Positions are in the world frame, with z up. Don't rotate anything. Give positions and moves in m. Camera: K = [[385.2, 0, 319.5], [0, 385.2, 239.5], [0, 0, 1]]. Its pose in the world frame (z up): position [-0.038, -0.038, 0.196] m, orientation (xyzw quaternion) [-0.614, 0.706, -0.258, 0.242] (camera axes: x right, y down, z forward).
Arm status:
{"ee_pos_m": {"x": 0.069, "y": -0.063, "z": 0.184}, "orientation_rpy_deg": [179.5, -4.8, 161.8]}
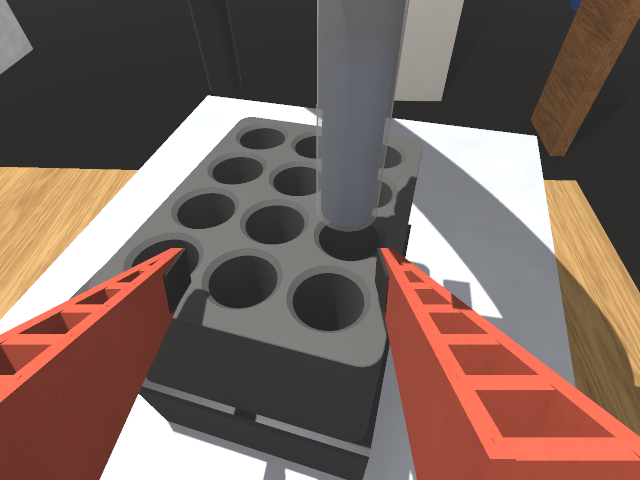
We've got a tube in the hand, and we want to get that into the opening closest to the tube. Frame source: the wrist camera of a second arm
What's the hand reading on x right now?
0.069
